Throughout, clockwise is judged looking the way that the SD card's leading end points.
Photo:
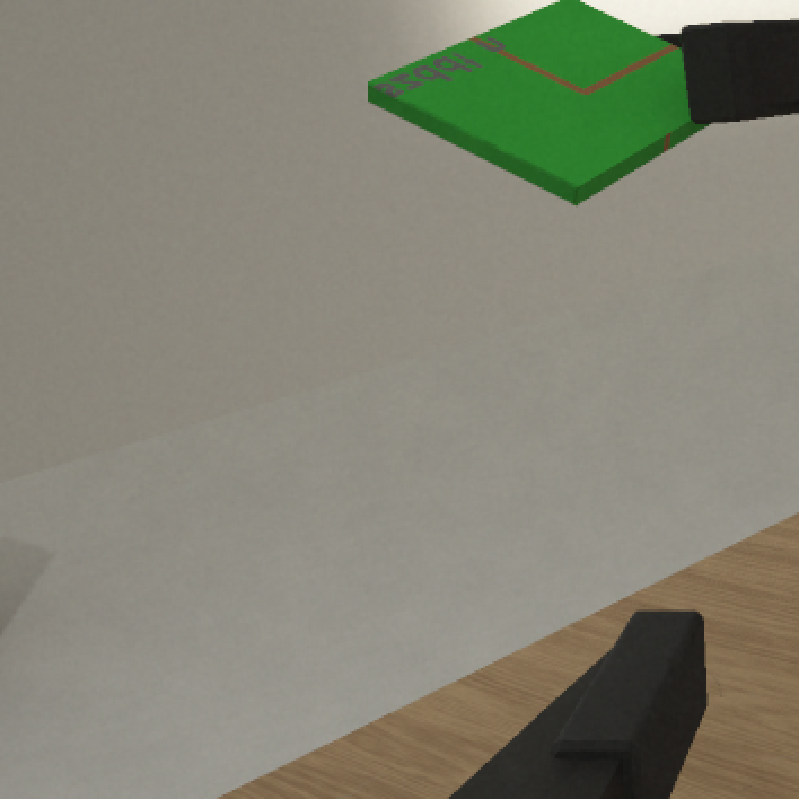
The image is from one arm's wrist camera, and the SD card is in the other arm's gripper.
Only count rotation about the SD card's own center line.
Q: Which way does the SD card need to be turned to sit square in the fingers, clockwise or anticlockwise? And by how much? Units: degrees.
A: clockwise, 28 degrees
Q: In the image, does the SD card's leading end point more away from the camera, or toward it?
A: toward
